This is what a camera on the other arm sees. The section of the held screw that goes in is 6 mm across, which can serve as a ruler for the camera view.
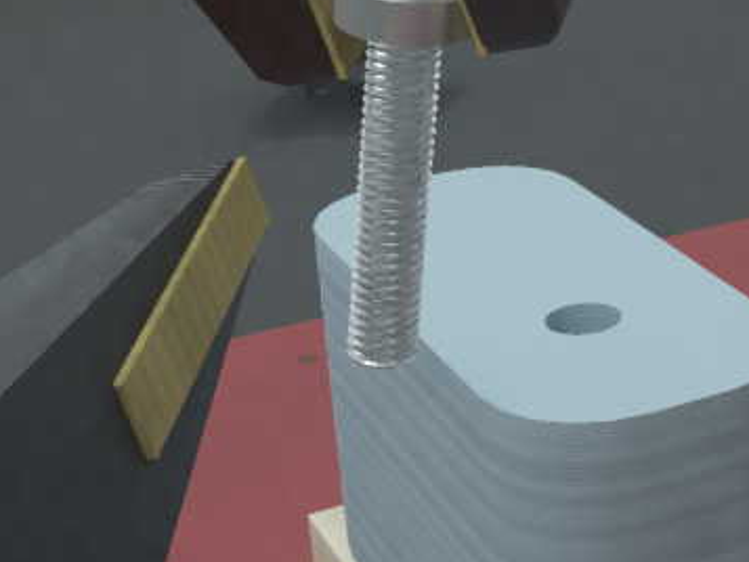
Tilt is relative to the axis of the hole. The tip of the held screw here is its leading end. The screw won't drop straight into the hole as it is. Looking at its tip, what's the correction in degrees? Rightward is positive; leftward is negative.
+9°
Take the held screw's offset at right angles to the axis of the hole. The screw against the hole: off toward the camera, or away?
toward the camera
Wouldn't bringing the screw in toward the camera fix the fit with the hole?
No
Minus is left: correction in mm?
17 mm
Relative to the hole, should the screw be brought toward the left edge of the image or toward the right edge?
It should be brought toward the right edge.
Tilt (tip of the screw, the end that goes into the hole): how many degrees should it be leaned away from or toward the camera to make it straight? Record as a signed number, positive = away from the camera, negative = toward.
-4°
